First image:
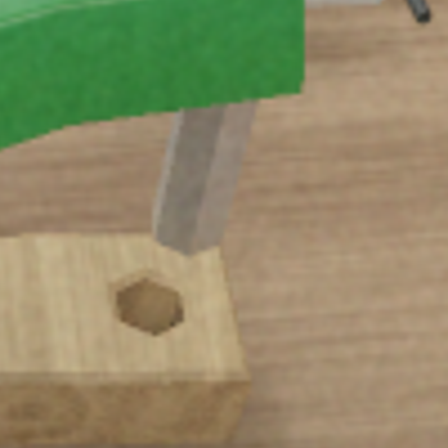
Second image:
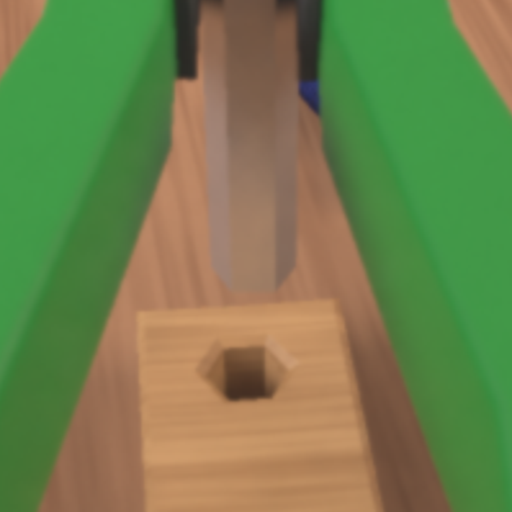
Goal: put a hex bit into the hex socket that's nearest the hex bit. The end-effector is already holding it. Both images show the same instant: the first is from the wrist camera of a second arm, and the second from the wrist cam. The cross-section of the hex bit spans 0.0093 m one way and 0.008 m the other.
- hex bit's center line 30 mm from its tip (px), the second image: x=250, y=51
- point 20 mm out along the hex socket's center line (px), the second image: x=244, y=246
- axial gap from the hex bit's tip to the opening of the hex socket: 14 mm
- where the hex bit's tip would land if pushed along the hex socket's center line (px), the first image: x=167, y=308
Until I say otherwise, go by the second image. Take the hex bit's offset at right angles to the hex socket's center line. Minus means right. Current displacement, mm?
-1 mm
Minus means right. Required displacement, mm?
1 mm
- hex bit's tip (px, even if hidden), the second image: x=253, y=269
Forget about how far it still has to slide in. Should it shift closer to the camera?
Yes
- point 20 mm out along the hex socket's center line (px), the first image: x=176, y=194
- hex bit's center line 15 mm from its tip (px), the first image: x=206, y=145
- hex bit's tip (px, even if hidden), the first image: x=185, y=232
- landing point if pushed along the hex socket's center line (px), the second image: x=255, y=354
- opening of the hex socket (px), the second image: x=247, y=367
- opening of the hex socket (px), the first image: x=151, y=301
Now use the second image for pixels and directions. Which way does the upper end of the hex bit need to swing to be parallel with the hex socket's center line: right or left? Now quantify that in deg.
0.0°
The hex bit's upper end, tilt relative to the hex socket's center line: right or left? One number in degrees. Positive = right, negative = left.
0.0
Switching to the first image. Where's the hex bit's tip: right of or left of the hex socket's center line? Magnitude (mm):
right, 2 mm
